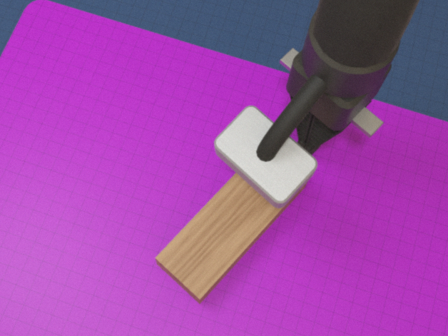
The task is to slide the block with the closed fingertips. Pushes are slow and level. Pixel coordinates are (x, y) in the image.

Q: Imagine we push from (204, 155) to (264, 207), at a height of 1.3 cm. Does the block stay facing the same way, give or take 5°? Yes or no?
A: No
